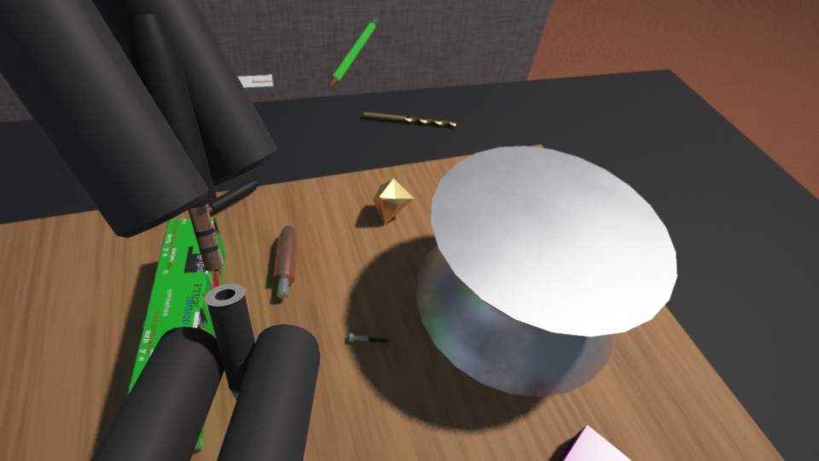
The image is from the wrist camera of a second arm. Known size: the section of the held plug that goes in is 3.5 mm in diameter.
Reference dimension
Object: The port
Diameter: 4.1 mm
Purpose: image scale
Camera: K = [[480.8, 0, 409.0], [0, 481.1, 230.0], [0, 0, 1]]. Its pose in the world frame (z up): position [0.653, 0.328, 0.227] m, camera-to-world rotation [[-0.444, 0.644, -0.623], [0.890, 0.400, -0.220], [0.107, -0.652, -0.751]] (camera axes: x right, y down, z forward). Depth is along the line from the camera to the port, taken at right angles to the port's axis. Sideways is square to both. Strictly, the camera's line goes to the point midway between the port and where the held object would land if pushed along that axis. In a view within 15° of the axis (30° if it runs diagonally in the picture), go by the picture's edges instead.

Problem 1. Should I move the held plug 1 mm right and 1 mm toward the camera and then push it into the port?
Not yet. That move goes the wrong way. Swing the held plug's back end 9° toward the camera, pivoting on its tip. Shift the held plug 1 mm right and 1 mm away from the camera. Then push it straight in.
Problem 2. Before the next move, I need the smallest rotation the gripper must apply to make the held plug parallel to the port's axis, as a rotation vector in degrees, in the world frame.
[-8, 5, -1]
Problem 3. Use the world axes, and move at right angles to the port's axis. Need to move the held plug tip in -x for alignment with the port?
yes
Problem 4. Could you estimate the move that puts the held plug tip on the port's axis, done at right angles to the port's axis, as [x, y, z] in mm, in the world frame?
[-1.1, -0.2, -0.4]
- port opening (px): (225, 294)
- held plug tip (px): (214, 269)
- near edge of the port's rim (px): (226, 299)
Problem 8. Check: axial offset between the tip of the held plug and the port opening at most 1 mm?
no
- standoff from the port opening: 7 mm
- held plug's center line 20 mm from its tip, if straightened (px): (192, 175)
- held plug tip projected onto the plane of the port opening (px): (221, 298)
